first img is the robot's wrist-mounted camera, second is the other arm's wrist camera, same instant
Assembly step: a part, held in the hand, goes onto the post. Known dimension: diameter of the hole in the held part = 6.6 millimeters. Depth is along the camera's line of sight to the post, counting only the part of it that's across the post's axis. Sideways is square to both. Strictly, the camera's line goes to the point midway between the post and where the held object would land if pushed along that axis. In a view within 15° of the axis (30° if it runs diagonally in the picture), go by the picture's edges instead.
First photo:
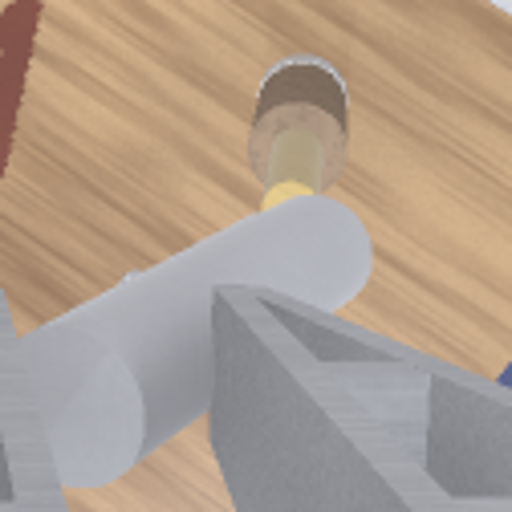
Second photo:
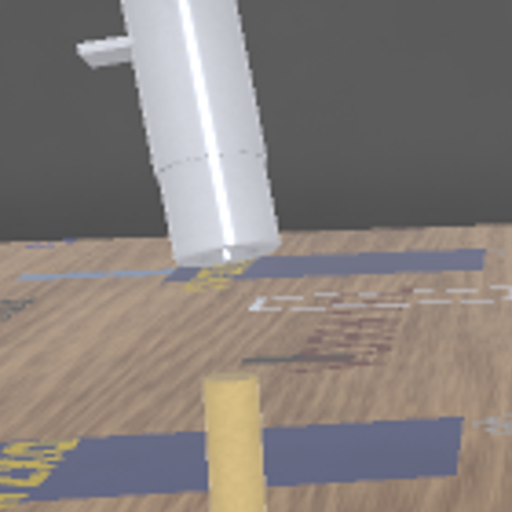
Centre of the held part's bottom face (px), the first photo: (315, 250)
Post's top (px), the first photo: (291, 209)
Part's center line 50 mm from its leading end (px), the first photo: (99, 387)
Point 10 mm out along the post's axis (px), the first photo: (288, 231)
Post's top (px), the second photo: (230, 377)
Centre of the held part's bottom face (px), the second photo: (228, 255)
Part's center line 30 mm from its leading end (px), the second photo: (181, 12)
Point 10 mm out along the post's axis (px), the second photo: (225, 294)
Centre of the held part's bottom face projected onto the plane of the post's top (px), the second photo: (236, 380)
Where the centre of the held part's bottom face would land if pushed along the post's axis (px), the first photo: (317, 215)
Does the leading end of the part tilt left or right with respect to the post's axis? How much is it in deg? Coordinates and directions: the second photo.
Right, 7.0°
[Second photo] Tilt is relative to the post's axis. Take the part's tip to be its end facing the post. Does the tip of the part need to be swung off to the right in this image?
No.
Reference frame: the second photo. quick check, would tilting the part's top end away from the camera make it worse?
yes
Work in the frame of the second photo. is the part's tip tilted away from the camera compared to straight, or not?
no
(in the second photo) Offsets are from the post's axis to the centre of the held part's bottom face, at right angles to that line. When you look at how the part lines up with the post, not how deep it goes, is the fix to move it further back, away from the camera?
Yes
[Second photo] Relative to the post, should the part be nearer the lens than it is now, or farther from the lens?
Farther
